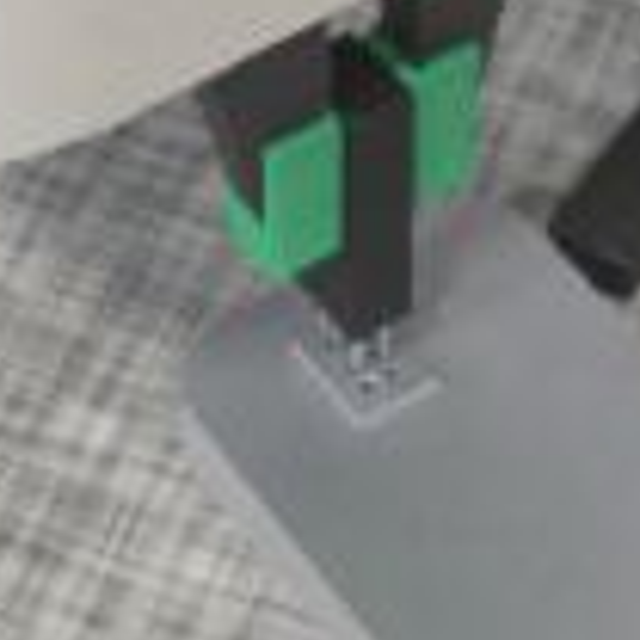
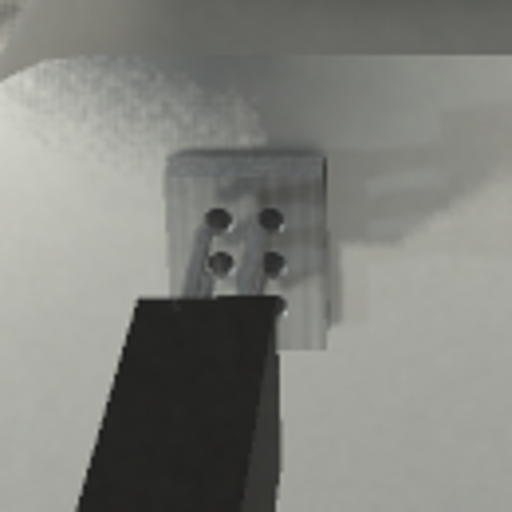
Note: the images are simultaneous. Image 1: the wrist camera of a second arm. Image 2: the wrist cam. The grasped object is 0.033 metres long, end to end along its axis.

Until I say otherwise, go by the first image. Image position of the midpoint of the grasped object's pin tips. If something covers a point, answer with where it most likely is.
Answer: x=353, y=339
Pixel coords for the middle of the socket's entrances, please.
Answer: x=363, y=358
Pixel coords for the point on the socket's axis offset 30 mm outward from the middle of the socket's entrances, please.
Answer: x=368, y=133
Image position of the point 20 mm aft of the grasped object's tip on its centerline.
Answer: x=351, y=184
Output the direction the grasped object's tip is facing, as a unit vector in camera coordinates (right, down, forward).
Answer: [0.02, 0.68, 0.73]
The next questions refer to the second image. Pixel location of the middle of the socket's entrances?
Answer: x=246, y=265
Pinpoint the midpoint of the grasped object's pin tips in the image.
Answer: x=231, y=280
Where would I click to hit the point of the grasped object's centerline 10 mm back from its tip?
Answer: x=193, y=465
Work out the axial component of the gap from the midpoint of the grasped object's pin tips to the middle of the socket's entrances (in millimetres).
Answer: 1.9 mm
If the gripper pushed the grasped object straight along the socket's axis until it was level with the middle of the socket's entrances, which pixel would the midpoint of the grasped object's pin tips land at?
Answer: x=238, y=249
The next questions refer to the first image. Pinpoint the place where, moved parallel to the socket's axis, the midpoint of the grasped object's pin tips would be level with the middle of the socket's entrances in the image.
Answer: x=353, y=352
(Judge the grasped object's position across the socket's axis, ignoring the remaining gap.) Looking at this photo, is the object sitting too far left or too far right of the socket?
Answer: It's sitting too far left.
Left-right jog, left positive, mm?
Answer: -0.8 mm
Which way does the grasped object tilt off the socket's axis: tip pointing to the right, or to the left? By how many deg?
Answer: Right, 1.1°
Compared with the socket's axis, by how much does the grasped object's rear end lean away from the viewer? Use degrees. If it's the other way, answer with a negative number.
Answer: 2.2
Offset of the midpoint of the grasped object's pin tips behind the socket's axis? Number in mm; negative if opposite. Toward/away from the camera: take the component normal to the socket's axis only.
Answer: 0.5
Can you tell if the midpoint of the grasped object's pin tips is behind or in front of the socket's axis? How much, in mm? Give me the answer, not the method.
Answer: Behind, 0.5 mm
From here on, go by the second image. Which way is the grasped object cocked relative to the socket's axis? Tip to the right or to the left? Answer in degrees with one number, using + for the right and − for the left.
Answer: 0.1
